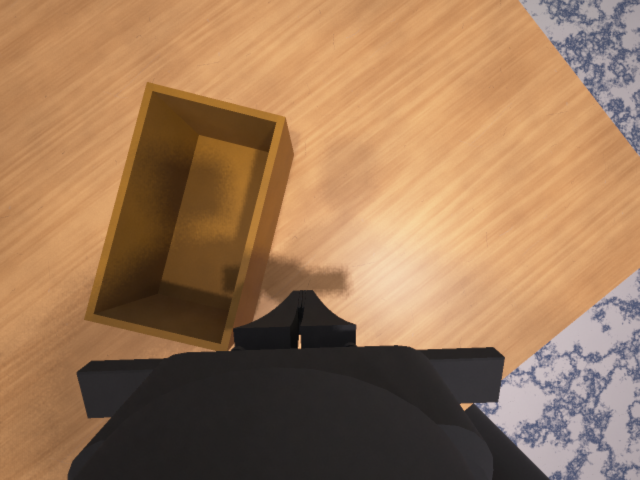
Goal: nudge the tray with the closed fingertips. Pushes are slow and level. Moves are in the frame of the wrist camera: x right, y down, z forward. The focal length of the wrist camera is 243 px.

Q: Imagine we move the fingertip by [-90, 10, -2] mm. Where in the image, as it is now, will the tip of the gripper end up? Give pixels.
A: [137, 321]

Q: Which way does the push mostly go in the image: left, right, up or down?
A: left

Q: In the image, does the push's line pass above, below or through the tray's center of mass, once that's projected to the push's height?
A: Below it

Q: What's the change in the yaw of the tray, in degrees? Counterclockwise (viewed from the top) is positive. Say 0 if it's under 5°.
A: -37
